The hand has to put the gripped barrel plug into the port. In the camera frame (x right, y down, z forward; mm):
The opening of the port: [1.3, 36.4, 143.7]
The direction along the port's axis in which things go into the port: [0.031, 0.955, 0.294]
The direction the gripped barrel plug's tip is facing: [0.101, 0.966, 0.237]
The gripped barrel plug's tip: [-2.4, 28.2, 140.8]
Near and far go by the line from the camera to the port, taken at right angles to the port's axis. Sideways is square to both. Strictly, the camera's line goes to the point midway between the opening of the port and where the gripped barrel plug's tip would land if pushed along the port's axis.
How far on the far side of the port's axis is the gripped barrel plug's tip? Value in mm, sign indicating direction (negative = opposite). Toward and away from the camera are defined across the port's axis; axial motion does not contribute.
-0.3

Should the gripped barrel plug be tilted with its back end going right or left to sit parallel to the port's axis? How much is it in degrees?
4° right

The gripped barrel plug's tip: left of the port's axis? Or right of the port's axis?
left
